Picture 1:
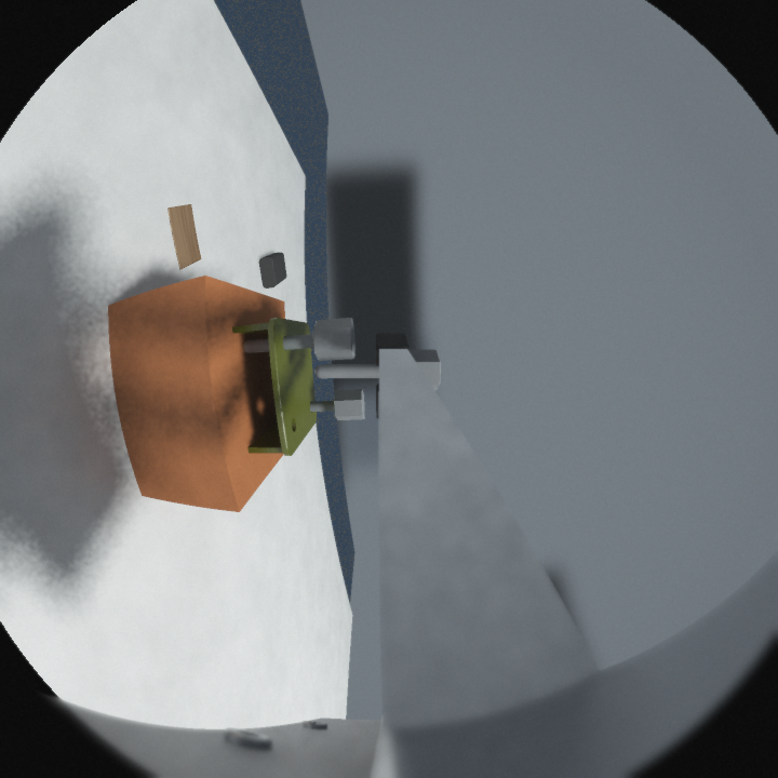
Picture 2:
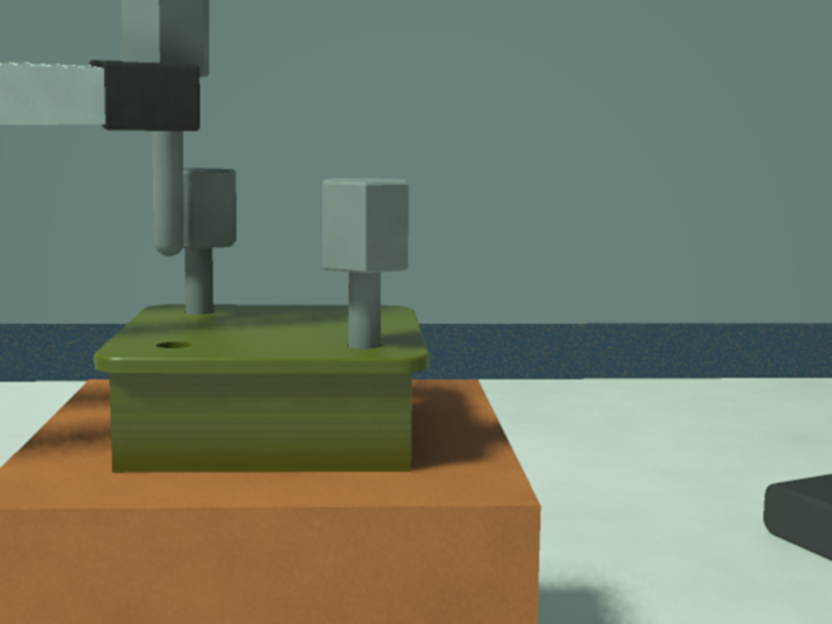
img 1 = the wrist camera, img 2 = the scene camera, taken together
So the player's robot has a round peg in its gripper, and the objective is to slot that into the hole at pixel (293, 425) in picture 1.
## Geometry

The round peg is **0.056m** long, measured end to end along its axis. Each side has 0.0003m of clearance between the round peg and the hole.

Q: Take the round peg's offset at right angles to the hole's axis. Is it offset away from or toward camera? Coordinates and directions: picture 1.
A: Toward
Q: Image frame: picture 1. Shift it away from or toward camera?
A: Away
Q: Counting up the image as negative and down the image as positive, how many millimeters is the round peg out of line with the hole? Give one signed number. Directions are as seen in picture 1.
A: -25.0 mm
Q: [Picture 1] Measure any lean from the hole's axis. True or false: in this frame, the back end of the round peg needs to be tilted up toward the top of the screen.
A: True
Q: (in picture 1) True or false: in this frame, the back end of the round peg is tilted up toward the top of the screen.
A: False
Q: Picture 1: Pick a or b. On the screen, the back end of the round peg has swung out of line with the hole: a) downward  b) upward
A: a
